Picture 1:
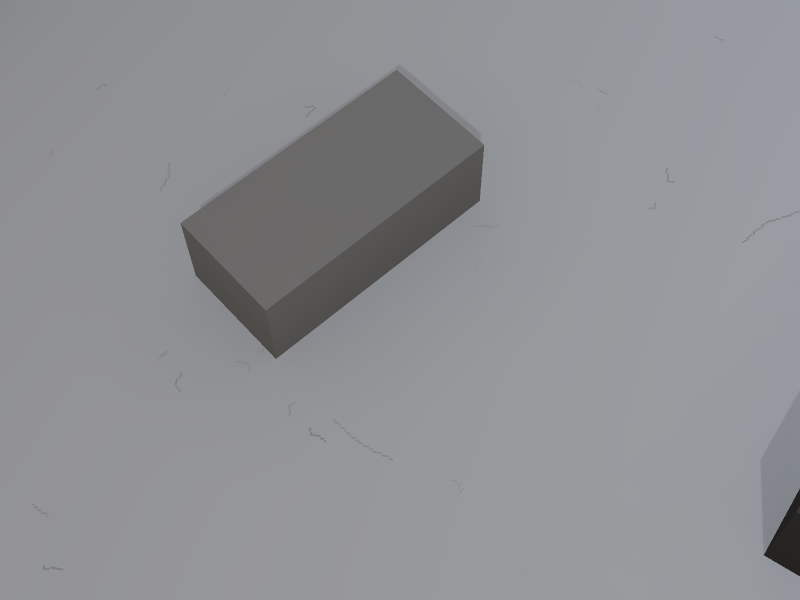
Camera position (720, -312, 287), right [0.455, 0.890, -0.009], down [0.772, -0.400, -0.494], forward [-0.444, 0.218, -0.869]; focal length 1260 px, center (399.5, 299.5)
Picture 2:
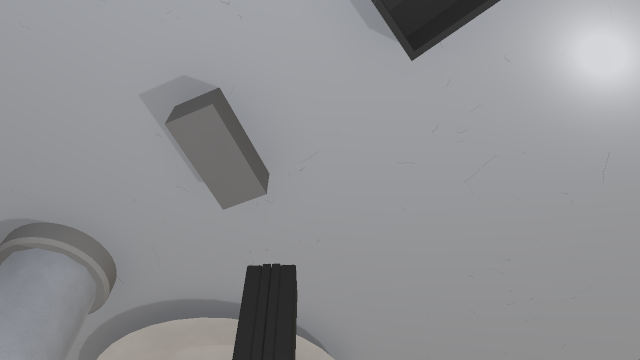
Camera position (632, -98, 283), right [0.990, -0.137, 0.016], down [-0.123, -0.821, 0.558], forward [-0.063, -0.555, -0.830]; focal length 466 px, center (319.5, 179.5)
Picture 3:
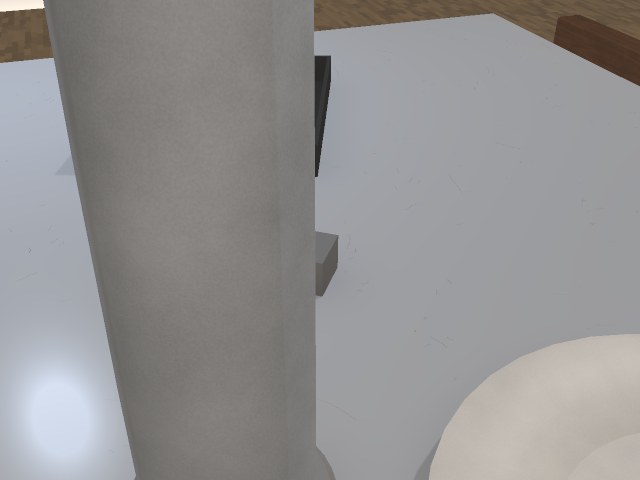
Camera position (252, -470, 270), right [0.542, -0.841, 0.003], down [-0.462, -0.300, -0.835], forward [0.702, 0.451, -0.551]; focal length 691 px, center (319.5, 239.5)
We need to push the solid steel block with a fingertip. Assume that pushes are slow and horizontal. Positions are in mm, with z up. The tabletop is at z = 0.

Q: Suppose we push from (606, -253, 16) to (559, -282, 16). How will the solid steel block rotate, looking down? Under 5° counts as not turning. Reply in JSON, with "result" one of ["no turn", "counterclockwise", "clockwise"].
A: {"result": "clockwise"}
